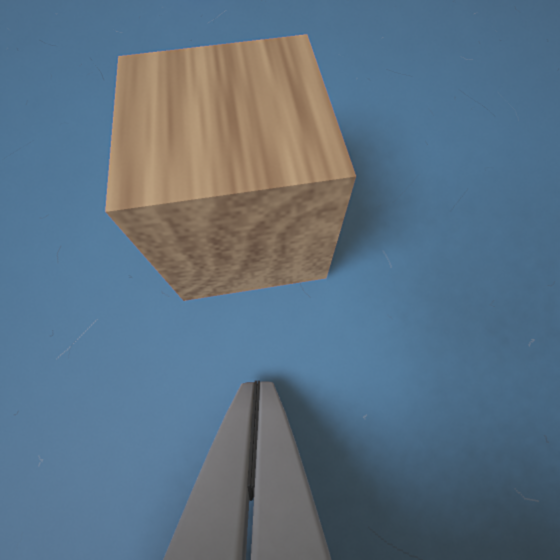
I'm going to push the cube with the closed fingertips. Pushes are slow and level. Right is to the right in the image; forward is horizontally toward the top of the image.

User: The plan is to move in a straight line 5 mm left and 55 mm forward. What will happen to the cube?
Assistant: It slides along with almost no turn.

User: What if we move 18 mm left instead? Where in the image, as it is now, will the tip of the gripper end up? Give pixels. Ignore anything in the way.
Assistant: (211, 387)

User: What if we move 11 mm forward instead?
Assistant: (258, 358)
